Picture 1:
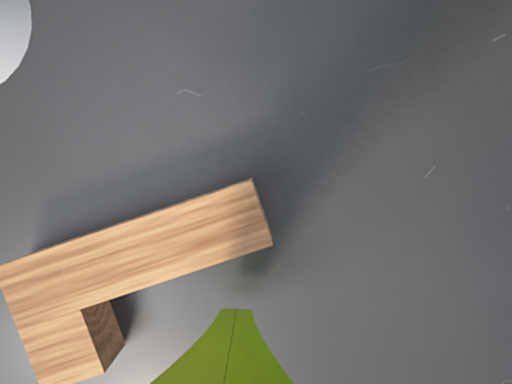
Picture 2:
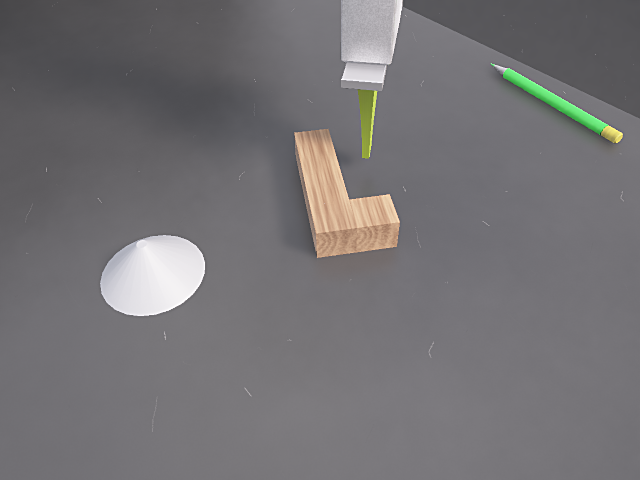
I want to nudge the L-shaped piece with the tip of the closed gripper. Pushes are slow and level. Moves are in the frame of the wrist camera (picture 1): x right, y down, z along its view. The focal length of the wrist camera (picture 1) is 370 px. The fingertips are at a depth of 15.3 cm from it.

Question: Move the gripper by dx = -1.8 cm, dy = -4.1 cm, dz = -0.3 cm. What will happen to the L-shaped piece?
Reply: It slides, and turns counterclockwise by about 25° (seen from above).

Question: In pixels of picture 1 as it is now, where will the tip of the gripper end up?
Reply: (191, 214)
